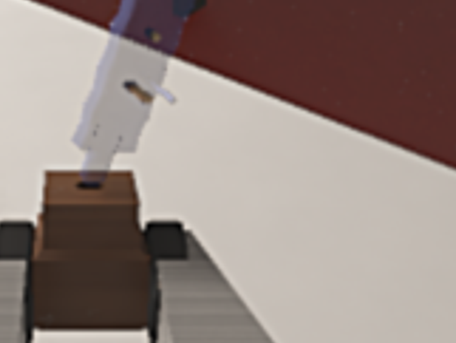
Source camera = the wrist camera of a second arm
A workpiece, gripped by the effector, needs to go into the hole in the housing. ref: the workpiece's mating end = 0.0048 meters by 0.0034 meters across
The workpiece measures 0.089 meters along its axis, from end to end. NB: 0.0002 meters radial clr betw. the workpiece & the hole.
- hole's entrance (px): (89, 185)
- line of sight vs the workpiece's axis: 64 degrees
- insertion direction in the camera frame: [0.00, 0.97, 0.25]
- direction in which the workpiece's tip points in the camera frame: [-0.31, 0.89, 0.33]
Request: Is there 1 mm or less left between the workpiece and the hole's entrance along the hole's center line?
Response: yes
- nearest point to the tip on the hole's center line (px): (89, 182)
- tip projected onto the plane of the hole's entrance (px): (90, 185)
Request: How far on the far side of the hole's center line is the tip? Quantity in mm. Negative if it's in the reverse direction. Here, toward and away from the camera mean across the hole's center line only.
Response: 0.0
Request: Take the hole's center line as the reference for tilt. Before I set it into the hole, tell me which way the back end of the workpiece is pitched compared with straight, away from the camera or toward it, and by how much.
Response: Toward the camera by 5°
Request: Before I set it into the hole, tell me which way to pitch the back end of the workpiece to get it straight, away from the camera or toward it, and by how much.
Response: Away from the camera by 5°
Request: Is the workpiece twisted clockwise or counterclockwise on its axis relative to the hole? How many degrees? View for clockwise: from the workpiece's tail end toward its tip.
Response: Unclear from this view: probably between 21 degrees counterclockwise and 69 degrees counterclockwise. A closer look or another angle would help.
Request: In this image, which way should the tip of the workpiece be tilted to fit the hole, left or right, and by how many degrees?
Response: Right, 18 degrees
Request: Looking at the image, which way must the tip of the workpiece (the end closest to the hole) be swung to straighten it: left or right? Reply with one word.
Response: right
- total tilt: 19 degrees
